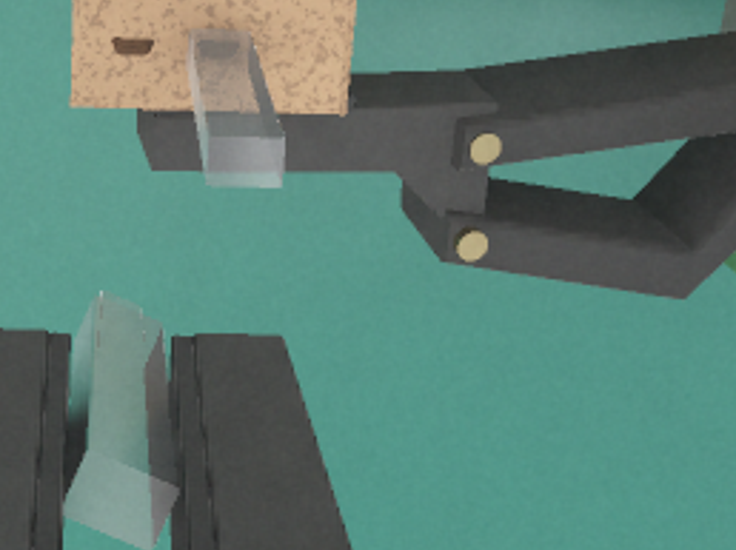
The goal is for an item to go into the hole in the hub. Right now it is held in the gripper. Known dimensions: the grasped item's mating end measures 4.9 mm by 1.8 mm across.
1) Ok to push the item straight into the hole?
No. Tilt the item's back end 12° away from the camera, pivoting on its tip. Twist it 22° counterclockwise, as seen from its back end. Shift the item 2 mm right and 20 mm toward the camera. Then slide it straight in.
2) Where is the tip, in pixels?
[118, 304]
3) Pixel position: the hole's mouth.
[132, 46]
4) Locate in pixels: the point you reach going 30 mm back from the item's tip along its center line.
[119, 456]
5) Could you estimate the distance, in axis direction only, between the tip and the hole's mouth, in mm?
24 mm
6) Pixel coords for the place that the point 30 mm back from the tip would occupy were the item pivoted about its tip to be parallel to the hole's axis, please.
[120, 527]
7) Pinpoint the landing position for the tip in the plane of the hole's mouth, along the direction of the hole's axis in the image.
[117, 190]
